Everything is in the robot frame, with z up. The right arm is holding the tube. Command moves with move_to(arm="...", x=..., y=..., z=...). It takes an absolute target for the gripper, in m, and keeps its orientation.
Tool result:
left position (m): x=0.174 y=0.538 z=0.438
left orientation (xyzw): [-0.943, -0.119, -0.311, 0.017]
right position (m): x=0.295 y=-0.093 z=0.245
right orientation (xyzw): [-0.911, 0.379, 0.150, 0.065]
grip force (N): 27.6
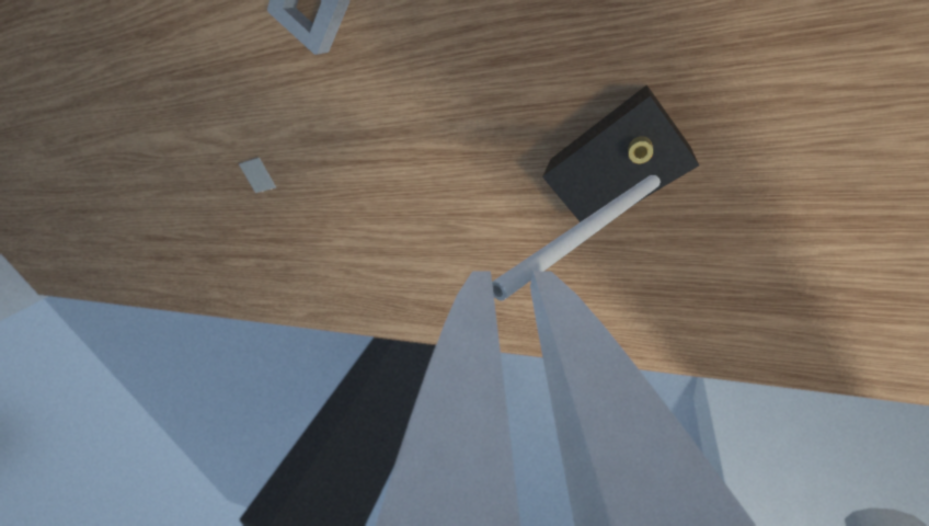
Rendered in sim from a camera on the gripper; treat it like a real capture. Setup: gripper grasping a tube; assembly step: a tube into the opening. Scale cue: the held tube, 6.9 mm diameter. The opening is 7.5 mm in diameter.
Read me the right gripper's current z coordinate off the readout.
0.245
